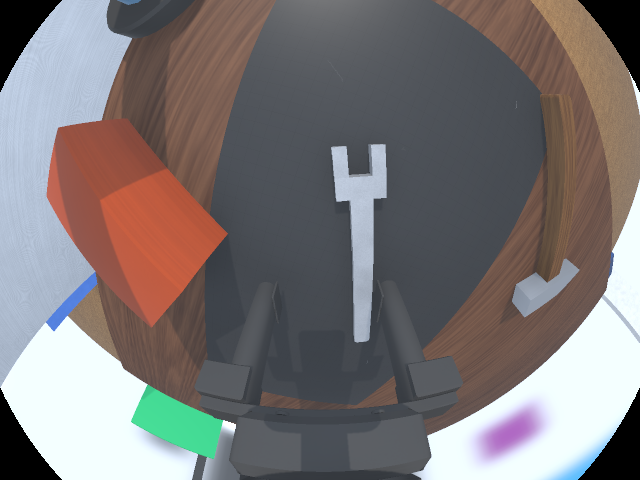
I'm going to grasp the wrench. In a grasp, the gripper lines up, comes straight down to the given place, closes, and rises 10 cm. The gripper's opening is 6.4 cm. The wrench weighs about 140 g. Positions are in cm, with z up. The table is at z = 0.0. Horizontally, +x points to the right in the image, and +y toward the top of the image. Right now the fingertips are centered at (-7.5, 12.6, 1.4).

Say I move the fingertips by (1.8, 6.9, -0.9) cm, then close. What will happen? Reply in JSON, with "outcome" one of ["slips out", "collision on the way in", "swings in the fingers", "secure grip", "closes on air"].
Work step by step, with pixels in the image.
Open fingertips: (304, 189) and (413, 190)
Their height above the table: 0.5 cm
Way in: clear.
The fingers overlap it by 0.2 cm from their tips.
Width at the pads: 2.9 cm
Once gripped, the pads press on it head-on.
Weight: about 140 g
Center of mass: (362, 258), 4.8 cm horizontally from the middle of where it's gripped
The pads can hold that.
Answer: {"outcome": "secure grip"}
